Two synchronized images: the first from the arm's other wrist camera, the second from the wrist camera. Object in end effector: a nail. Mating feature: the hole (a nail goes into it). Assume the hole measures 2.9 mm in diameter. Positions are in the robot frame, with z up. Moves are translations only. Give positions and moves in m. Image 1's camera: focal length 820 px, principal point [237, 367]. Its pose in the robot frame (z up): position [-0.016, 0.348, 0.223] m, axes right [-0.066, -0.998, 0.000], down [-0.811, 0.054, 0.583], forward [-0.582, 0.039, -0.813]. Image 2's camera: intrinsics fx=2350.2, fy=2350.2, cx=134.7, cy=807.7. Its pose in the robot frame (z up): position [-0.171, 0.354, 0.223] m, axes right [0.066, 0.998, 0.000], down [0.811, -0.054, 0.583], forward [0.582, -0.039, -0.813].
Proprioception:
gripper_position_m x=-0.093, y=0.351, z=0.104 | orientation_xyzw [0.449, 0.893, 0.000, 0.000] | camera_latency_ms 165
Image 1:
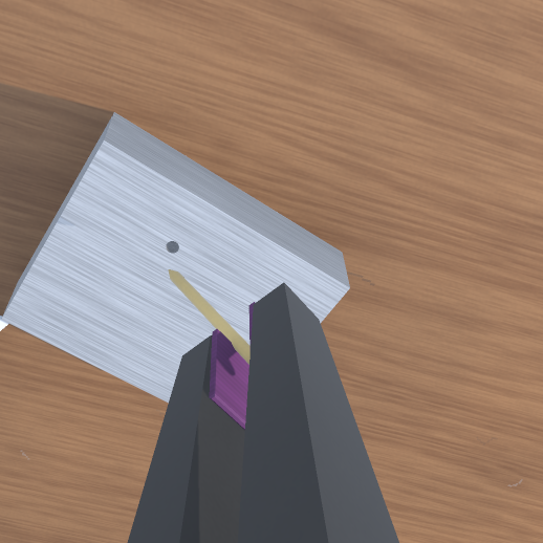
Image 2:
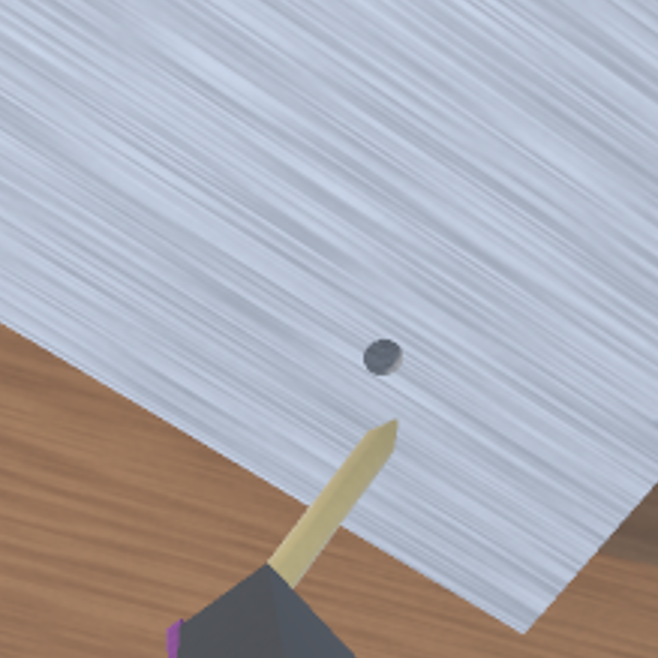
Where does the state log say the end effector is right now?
x=-0.093, y=0.351, z=0.104
